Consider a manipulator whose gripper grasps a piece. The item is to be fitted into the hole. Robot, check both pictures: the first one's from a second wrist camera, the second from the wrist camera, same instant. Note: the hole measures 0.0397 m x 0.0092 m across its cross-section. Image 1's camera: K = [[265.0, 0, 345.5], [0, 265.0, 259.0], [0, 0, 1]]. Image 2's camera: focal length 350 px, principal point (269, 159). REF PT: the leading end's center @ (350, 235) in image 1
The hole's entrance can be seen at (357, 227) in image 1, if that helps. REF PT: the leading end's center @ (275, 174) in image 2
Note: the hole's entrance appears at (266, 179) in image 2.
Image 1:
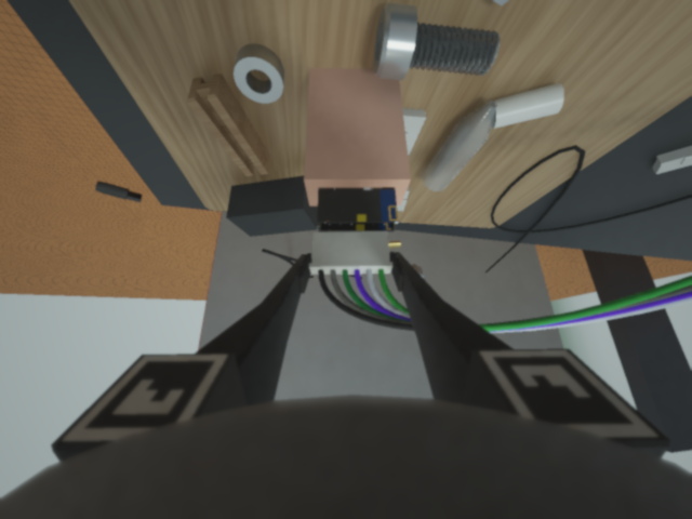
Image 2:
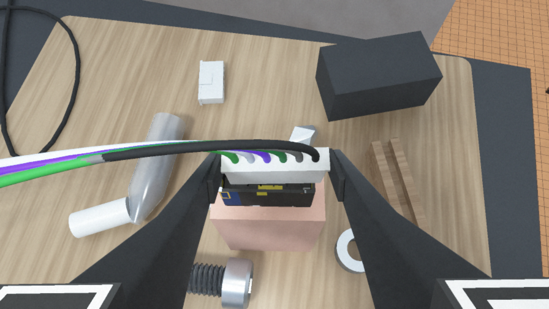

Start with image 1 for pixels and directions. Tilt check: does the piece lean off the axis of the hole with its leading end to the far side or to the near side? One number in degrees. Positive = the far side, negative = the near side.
6.6
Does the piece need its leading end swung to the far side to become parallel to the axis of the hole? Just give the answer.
no
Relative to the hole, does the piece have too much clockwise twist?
No.
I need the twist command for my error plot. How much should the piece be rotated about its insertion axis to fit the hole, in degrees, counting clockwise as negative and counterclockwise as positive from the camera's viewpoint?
-2.0°
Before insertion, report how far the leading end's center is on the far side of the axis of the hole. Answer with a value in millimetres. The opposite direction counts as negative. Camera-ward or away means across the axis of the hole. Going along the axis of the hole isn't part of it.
0
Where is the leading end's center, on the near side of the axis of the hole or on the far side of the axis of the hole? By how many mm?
0 mm
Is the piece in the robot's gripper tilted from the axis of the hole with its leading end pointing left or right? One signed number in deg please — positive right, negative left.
0.1
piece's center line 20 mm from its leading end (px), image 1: (350, 269)
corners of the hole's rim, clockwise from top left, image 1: (319, 223), (395, 222), (392, 230), (321, 230)
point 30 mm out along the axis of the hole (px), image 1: (358, 280)
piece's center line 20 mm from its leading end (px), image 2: (275, 159)
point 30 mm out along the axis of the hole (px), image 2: (264, 149)
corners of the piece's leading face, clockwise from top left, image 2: (230, 165), (320, 163), (321, 183), (229, 184)
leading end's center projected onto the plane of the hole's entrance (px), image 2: (275, 178)
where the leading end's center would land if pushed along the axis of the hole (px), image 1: (350, 227)
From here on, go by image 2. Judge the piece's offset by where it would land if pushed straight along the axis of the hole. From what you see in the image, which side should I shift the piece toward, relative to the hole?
The left
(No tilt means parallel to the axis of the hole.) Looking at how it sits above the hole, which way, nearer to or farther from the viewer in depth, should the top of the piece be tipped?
Away from the viewer
